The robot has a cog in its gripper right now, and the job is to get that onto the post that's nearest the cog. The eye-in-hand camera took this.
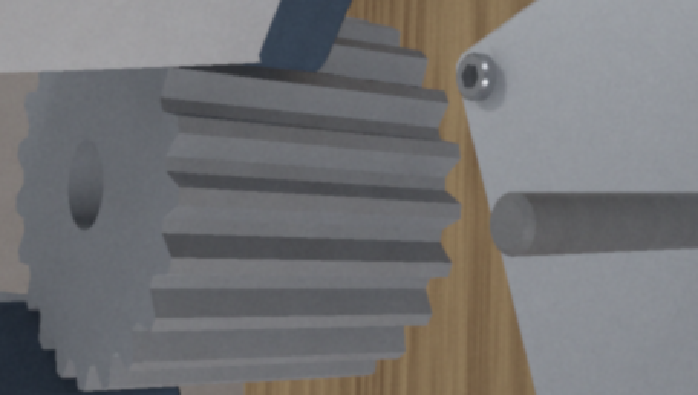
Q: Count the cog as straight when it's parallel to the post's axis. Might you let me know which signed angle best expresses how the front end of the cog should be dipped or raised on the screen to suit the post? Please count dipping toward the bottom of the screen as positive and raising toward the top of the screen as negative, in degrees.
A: -3°

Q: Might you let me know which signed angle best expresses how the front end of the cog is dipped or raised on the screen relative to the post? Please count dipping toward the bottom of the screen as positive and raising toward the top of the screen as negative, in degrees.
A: +3°

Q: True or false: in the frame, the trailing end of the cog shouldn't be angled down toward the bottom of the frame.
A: False

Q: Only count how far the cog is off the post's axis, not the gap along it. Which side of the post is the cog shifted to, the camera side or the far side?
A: The camera side, 2.1 mm.

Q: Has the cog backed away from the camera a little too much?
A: No

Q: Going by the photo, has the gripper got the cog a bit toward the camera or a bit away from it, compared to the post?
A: A bit toward the camera, 2.1 mm.

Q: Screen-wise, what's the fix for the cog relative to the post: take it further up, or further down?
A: Take it further down on the screen.

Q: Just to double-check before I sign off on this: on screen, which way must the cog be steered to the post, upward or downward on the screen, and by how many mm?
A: Downward, 2.4 mm

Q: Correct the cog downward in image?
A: Yes
